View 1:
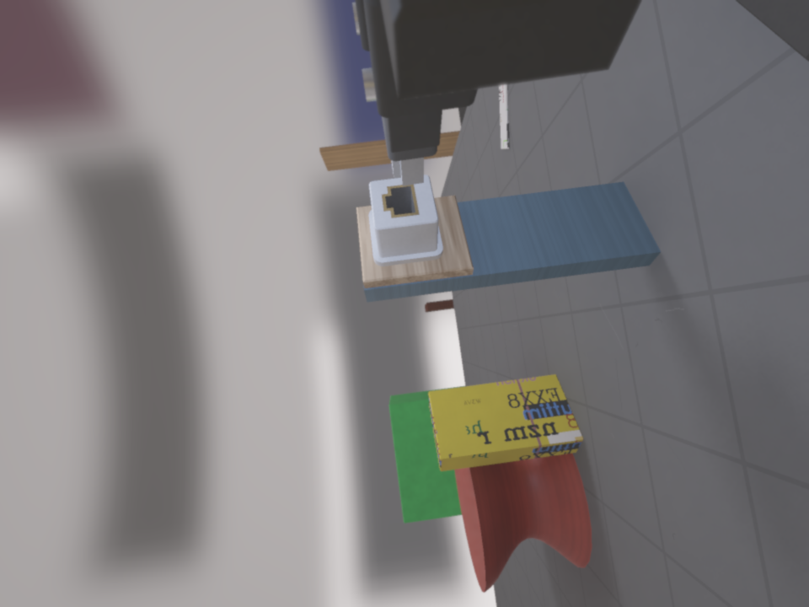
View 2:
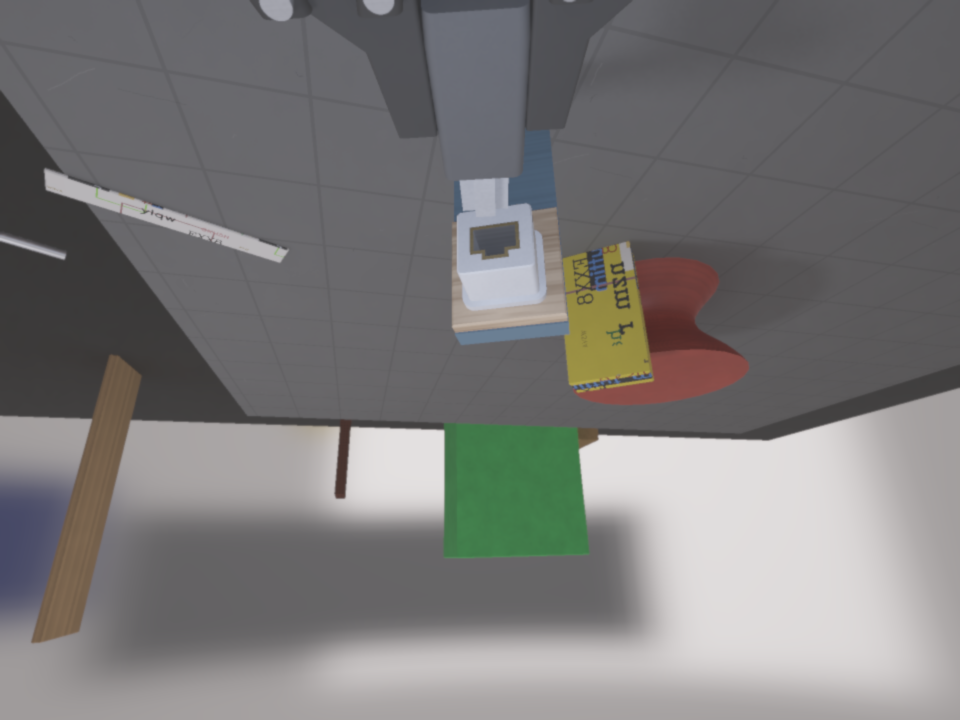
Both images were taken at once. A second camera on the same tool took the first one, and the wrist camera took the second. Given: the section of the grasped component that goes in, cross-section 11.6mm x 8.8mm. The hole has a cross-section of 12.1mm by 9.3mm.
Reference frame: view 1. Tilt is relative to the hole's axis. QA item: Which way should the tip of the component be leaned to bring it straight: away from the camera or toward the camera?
The tip should be leaned 9° toward the camera.
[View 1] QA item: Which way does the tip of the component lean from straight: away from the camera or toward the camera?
The tip leans 9° away from the camera.
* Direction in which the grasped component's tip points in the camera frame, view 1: [0.04, 0.35, 0.94]
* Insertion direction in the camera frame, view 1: [0.04, 0.49, 0.87]
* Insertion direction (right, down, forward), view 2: [0.19, 0.36, 0.91]
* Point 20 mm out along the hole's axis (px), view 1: (399, 152)
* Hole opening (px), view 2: (494, 237)
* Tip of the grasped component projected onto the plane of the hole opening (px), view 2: (493, 229)
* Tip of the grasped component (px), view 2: (484, 199)
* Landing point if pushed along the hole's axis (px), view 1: (411, 198)
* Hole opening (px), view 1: (402, 200)
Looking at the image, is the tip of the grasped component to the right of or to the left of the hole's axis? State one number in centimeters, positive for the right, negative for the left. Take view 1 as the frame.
0.30
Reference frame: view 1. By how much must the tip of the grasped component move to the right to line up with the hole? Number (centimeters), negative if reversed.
-0.30
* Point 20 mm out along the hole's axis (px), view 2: (480, 190)
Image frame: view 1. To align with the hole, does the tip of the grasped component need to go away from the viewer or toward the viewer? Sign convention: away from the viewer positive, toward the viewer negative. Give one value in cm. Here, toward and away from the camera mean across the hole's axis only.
-0.05
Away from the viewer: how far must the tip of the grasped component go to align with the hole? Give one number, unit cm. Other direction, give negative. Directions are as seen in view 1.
-0.05
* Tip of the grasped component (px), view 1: (410, 169)
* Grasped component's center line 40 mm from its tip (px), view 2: (478, 58)
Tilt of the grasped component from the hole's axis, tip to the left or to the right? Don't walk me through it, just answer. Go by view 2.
Left
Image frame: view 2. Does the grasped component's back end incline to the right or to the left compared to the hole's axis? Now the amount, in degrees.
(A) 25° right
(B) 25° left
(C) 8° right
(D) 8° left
C
